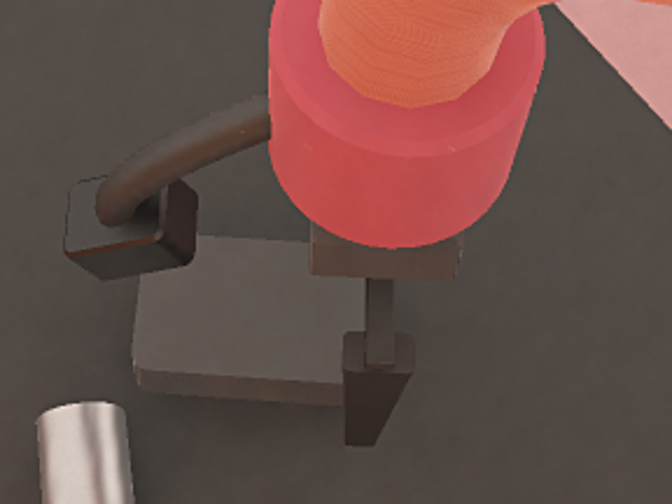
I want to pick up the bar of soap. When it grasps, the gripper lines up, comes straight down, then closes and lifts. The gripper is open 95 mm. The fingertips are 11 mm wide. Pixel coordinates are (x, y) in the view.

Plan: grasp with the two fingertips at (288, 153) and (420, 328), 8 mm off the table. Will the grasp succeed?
No.
